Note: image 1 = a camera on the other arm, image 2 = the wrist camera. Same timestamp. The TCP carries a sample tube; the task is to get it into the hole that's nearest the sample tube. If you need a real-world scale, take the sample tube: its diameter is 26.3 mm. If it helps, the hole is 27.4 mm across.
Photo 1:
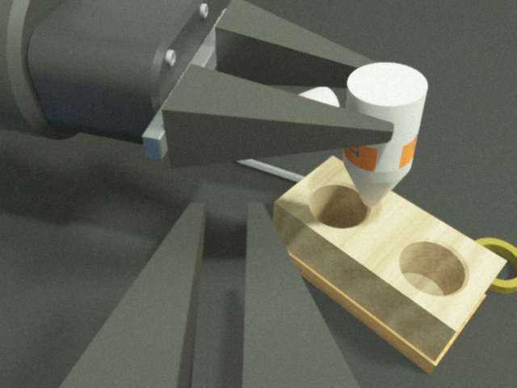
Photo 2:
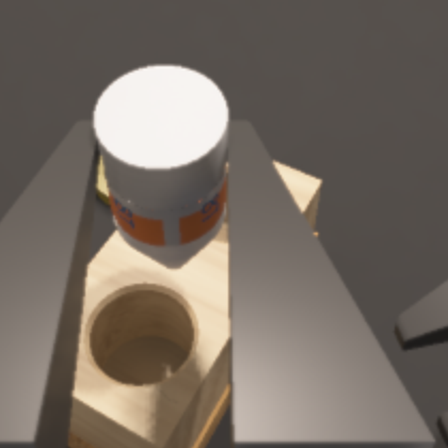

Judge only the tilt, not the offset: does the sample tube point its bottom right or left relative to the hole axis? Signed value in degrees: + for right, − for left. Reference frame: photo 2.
1
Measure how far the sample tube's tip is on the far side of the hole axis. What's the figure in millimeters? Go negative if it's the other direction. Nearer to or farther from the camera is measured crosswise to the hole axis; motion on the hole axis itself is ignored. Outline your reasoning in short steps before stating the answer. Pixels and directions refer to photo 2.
Photo 2: bottom at [174, 258], hole at [141, 332]
Photo 1: bottom at [370, 201], hole at [338, 203]
Let g be the gap along the axis, d the offset away from photo 2's camera, and s the offset to the right in photo 2
s ≈ 10.2 mm
In photo 2 it looks 16.8 mm out along the axis: 0.49 g + 0.87 d - 0.04 s = 16.8
In photo 1 it looks 4.1 mm out along the axis: 0.68 g + 0.12 d - 0.72 s = 4.1
Solving: g = 14.8 mm, d = 11.4 mm
So: 11.4
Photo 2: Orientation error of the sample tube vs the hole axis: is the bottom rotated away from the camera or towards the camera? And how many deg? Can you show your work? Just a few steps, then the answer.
If it were straight, the sample tube would be seen about 35° from end-on
It's seen about 29° from end-on
Its tail end leans 35 - 29 = 6° towards the camera, so its bottom points away from the camera
So: Away, 6°
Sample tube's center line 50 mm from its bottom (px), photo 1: [384, 103]
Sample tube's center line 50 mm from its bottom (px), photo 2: [163, 139]
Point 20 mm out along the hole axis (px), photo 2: [136, 290]
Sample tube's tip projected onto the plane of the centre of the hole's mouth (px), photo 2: [176, 290]
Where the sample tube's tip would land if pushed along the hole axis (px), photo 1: [364, 223]
